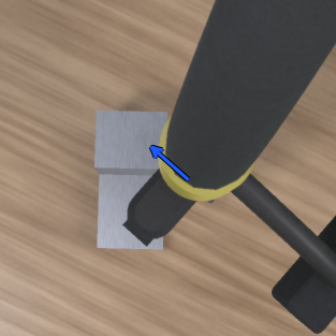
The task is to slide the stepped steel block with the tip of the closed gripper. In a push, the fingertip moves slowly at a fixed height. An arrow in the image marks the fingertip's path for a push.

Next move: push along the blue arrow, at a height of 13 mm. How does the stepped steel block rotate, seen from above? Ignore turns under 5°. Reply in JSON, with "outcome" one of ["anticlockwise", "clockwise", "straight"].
{"outcome": "anticlockwise"}
